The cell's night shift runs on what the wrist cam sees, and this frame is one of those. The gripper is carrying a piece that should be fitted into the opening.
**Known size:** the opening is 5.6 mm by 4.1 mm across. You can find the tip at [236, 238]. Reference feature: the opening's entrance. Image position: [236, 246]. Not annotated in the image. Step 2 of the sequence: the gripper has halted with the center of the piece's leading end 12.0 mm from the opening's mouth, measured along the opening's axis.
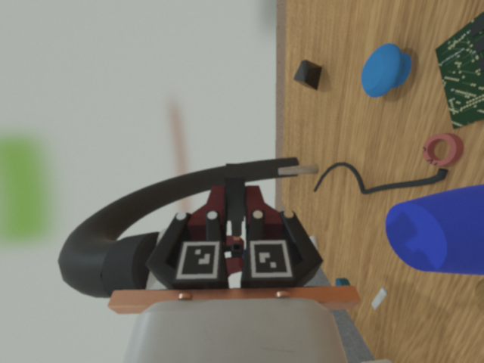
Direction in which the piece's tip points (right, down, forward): [-0.01, 0.68, 0.73]
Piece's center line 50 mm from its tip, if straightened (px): [235, 207]
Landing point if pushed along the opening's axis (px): [237, 243]
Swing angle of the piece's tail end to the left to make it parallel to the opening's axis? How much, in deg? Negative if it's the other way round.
1
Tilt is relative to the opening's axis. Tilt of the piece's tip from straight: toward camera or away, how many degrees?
Toward, 6°
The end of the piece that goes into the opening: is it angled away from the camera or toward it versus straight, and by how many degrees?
Toward the camera, 6°
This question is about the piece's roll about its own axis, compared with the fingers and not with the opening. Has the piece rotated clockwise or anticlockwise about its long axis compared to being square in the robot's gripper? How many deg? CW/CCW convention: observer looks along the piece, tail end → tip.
Unclear from this view: somewhere between 29° clockwise and 10° anticlockwise. I'd look again from closer, or from another side.
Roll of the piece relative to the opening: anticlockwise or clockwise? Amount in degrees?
Hard to tell from this view: probably between 32° clockwise and 7° anticlockwise. A closer look or another angle would help.
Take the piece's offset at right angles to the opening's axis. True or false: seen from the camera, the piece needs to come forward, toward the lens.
True
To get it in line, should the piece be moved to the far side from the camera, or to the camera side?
To the camera side, 3.1 mm.
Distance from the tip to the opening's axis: 3.1 mm
